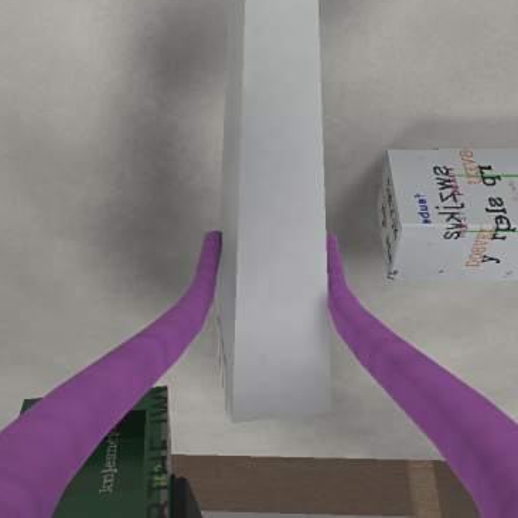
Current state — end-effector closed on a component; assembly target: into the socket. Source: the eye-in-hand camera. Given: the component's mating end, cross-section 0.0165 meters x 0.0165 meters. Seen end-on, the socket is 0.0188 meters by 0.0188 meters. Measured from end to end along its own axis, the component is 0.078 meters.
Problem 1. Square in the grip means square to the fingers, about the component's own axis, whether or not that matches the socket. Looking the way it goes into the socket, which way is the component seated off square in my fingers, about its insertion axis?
Counterclockwise
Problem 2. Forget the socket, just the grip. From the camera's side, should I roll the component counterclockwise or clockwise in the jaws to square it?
clockwise
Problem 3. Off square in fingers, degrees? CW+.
-10°
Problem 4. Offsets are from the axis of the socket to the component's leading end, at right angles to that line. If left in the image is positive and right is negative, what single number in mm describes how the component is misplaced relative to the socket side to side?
-32.8 mm
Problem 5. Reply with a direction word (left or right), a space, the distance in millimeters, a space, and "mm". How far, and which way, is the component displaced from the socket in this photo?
right 32.8 mm
